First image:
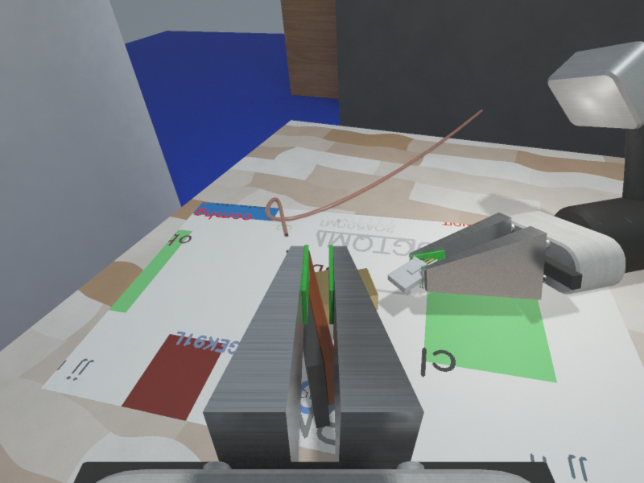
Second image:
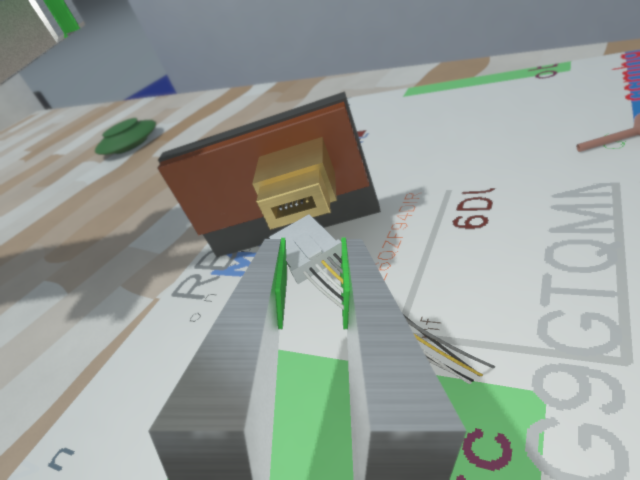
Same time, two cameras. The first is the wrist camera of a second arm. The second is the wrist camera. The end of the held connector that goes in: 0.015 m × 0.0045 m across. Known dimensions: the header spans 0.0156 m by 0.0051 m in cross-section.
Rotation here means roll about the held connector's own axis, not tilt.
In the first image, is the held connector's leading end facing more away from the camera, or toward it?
Toward
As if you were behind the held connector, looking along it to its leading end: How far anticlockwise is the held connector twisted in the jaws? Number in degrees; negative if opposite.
22
